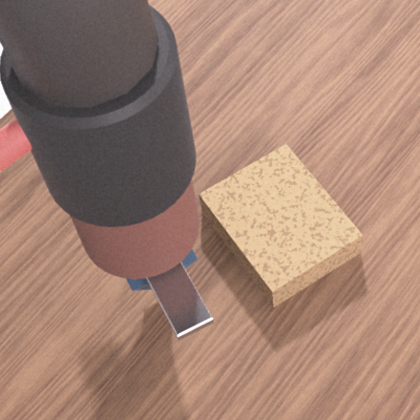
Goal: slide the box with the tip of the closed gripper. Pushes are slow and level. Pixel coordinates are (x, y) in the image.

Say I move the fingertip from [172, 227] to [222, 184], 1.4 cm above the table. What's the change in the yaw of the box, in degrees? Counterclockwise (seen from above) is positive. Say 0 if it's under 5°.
-21
